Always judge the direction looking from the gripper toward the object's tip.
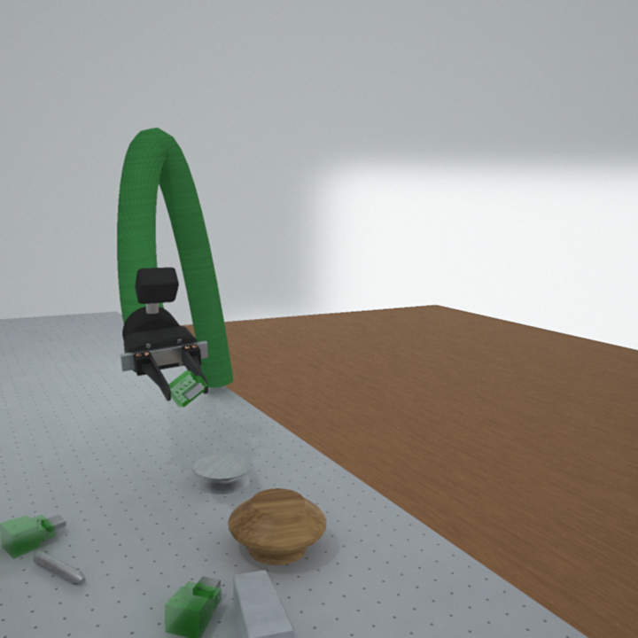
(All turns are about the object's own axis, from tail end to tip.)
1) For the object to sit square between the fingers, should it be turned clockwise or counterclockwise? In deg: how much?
Counterclockwise, 28°

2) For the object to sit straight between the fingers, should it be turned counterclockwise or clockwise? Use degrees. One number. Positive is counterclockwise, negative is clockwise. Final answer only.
+28
